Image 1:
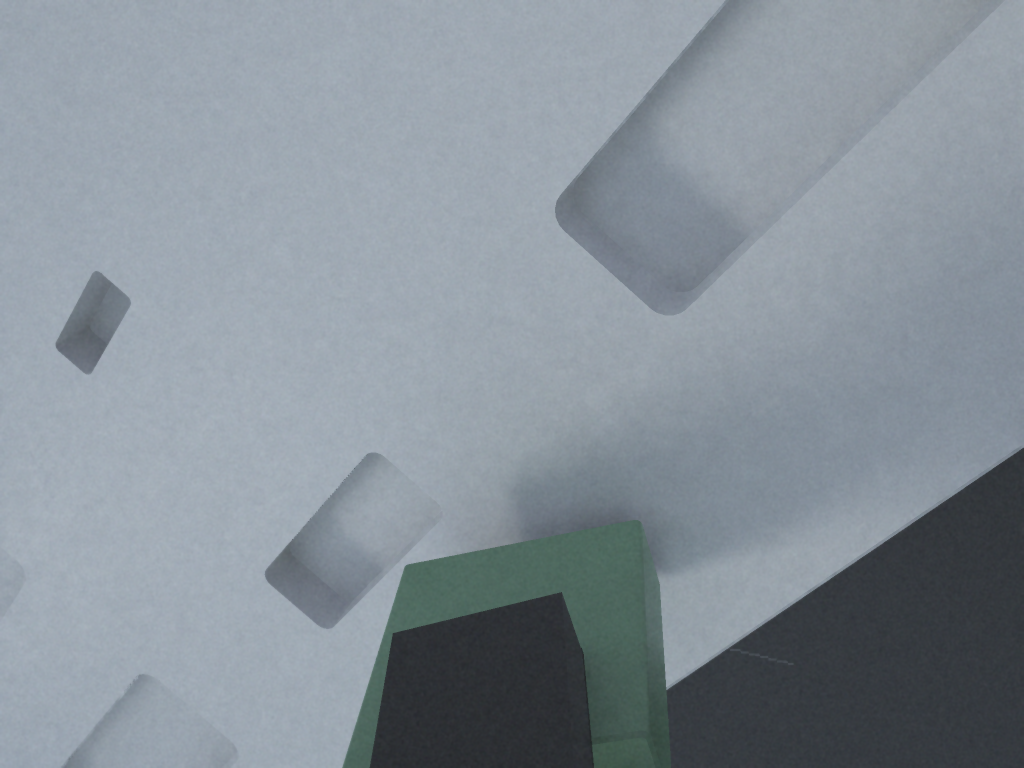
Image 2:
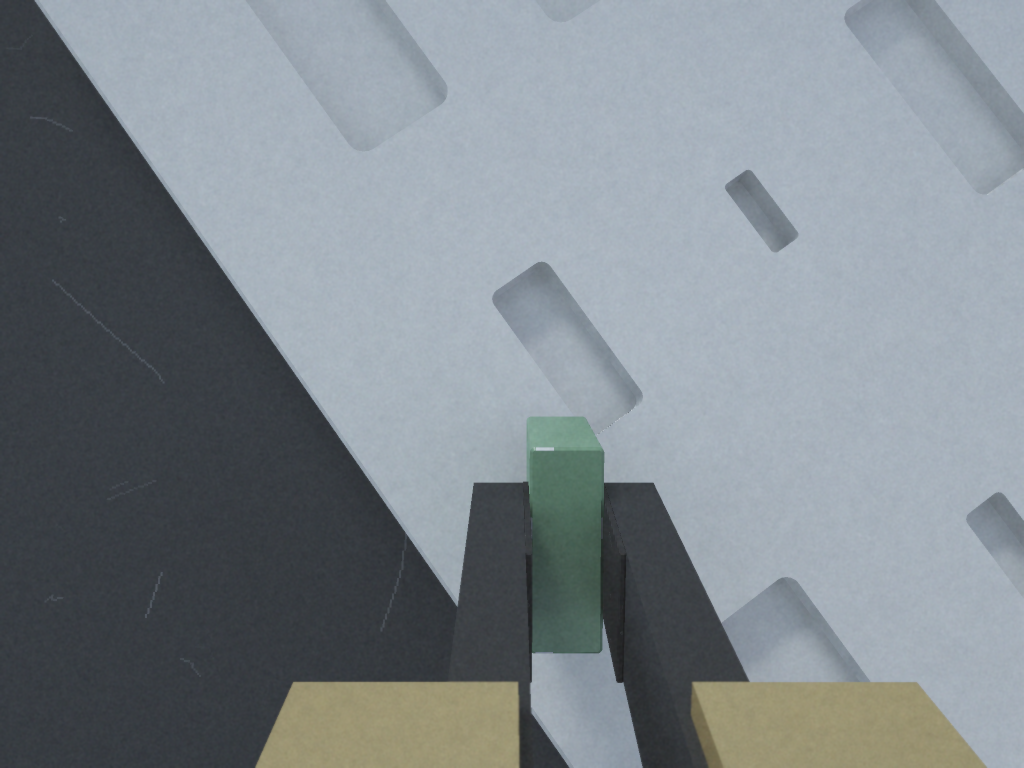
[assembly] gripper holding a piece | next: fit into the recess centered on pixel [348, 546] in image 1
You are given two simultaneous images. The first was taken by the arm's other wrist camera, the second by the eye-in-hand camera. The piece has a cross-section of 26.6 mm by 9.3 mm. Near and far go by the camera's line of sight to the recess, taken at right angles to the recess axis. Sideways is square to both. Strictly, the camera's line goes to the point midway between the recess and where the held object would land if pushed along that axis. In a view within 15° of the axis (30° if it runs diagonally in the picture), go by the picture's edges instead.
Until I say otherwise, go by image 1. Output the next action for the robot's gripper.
Tilt the piece's rear end 11 degrees left and 7 degrees to the far side, pivoting on its leading end. Roll it 35 degrees counterclockwise, as seen from its rear end. Move the piece 19.2 mm left and 16.0 mm to the far side. Then push it straight in.
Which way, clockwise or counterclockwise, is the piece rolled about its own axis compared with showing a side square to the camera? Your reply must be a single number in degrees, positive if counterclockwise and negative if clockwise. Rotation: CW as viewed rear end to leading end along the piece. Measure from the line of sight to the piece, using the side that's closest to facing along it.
22
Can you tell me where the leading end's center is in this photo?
(530, 575)
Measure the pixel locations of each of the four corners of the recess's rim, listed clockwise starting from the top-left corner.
(372, 446), (448, 512), (327, 633), (260, 575)
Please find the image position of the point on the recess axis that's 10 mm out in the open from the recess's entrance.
(307, 596)
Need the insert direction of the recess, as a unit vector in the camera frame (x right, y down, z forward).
[0.32, -0.43, 0.84]
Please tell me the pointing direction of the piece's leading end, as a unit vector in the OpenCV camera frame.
[0.09, -0.44, 0.89]
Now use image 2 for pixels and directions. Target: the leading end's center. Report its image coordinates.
(556, 501)
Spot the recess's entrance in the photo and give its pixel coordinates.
(567, 347)
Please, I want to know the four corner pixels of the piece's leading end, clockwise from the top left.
(526, 416), (586, 416), (585, 584), (526, 584)
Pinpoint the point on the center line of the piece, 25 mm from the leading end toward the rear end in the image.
(564, 542)
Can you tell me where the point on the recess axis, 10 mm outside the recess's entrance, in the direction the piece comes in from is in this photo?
(574, 336)
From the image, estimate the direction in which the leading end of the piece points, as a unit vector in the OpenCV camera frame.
[0.00, -0.10, 1.00]
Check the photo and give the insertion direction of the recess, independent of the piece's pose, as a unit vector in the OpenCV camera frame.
[-0.06, 0.13, 0.99]
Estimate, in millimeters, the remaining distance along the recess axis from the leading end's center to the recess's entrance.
4.2 mm
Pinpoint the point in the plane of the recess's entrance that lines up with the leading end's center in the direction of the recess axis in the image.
(553, 501)
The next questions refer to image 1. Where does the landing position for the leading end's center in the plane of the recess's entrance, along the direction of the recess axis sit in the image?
(542, 553)
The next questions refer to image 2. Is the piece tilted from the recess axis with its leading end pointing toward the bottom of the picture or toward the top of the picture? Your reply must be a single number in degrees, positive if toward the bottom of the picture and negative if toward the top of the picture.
-13
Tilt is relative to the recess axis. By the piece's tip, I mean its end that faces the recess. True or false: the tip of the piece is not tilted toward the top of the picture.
False
